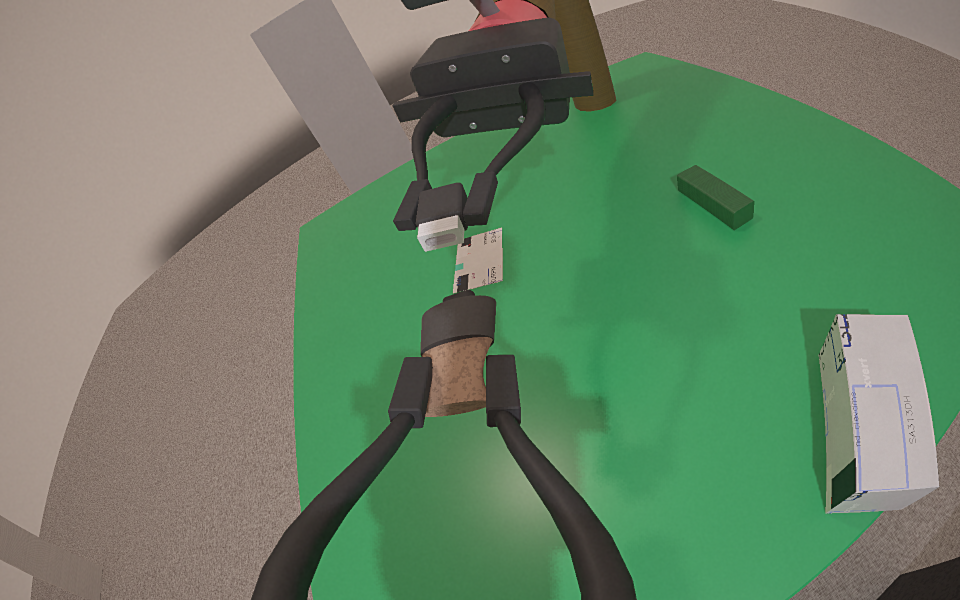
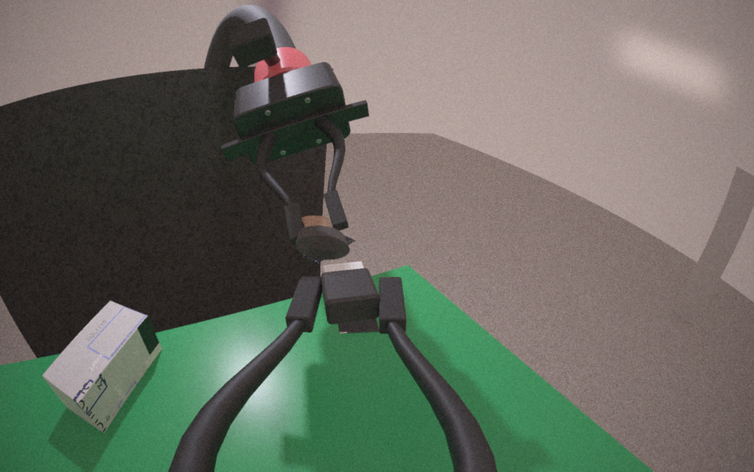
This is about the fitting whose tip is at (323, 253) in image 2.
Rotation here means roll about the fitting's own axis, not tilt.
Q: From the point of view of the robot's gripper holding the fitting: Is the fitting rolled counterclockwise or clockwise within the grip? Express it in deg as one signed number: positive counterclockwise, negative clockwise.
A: 26
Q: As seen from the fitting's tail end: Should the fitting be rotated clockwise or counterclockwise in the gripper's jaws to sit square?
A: clockwise
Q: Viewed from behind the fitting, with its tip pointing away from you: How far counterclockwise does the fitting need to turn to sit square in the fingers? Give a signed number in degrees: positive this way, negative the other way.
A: -26
